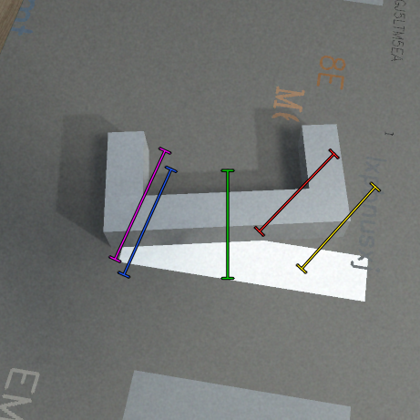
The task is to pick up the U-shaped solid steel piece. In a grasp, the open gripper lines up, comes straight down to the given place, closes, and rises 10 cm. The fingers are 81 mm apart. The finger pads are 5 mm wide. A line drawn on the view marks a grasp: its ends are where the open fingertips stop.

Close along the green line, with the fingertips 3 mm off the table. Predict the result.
It's held firmly, and lifts cleanly.
